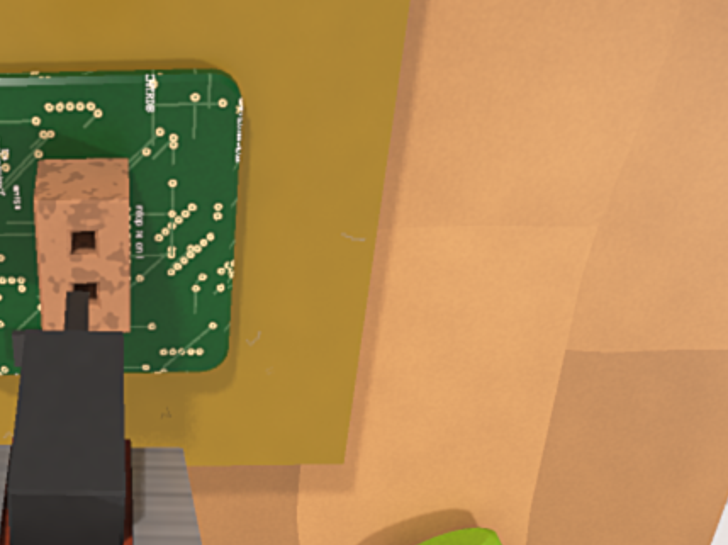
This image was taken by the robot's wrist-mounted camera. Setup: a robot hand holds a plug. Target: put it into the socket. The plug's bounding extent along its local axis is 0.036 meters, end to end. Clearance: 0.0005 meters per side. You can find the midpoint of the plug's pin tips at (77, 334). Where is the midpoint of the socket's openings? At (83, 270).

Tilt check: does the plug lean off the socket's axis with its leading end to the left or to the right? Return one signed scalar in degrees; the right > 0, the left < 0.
0.0

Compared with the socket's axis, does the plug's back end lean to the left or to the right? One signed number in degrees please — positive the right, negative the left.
0.0
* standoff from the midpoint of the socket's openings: 38.5 mm
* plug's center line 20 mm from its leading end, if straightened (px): (72, 450)
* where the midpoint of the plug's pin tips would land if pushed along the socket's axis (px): (85, 180)

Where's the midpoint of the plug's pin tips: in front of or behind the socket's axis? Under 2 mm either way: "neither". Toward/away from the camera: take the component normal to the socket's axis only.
in front

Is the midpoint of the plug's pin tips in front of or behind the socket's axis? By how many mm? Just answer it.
13.3 mm in front
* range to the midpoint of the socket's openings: 16.0 cm

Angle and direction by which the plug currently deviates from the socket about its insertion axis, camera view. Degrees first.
2.2° clockwise

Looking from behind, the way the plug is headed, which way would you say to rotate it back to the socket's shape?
Counterclockwise.
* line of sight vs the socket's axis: 28.6 degrees
